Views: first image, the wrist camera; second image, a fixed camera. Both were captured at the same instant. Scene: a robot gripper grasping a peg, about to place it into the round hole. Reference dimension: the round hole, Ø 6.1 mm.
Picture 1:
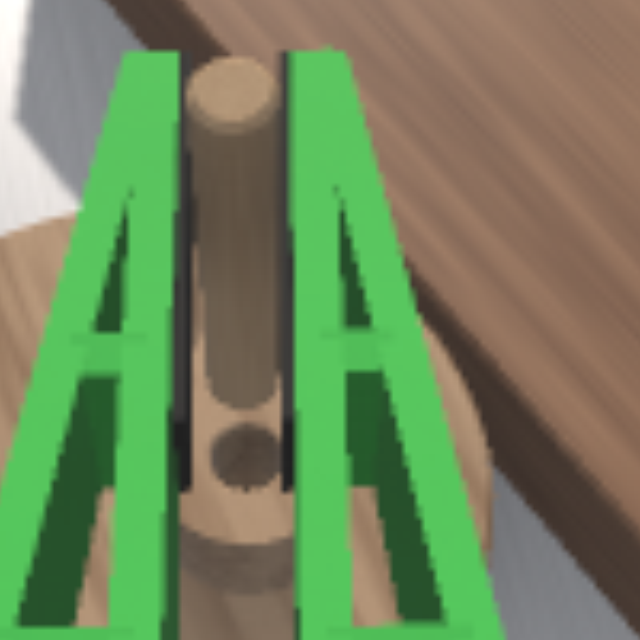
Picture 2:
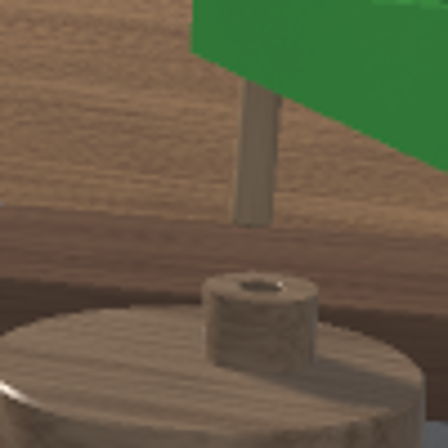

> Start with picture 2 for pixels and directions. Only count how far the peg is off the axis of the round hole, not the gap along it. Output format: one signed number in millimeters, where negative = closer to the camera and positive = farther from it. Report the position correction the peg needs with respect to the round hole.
-1.4

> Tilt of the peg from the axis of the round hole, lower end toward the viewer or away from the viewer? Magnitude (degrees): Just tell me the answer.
away, 2 deg

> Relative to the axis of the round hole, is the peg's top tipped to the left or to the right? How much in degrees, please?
right, 2 deg

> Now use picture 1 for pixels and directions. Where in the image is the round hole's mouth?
(246, 457)

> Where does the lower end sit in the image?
(243, 380)

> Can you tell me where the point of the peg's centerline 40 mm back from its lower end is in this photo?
(232, 93)

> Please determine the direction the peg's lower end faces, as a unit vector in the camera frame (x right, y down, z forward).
[0.01, 0.56, 0.83]

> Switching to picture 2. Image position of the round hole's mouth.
(261, 287)

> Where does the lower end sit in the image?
(250, 223)

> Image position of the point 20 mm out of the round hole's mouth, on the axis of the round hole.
(267, 150)

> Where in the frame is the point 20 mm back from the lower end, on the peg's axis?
(261, 87)

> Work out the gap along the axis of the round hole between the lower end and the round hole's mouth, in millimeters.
8.9 mm

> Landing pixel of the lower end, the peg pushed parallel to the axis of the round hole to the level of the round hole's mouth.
(248, 283)

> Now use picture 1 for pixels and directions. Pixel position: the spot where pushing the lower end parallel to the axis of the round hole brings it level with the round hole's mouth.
(245, 432)

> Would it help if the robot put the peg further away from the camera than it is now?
No

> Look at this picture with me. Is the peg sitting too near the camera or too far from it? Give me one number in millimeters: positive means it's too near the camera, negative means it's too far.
-2.4 mm
